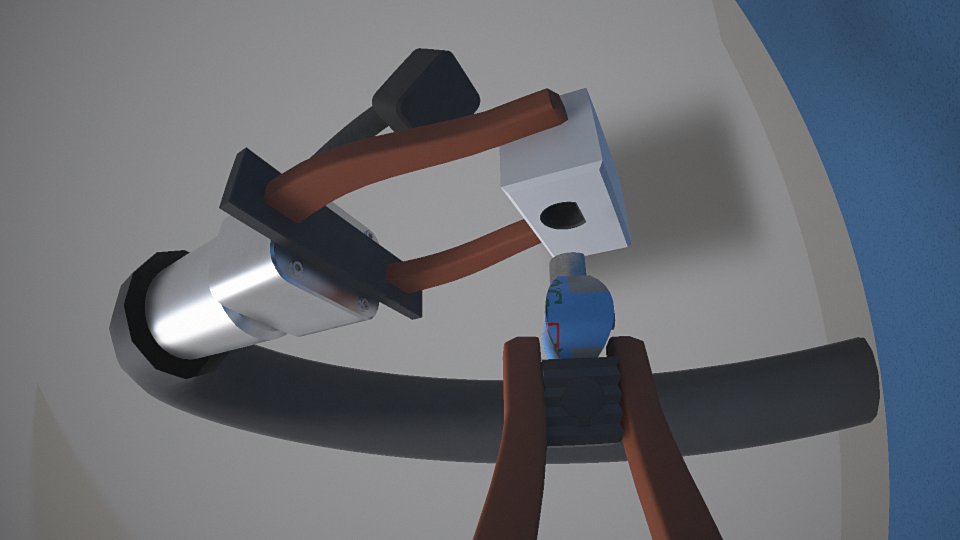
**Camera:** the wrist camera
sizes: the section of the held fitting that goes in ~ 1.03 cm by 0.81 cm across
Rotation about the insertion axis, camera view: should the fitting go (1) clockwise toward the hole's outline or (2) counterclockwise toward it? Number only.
2
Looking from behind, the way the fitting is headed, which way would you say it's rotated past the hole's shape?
Clockwise.
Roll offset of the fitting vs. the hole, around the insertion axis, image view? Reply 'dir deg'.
cw 20
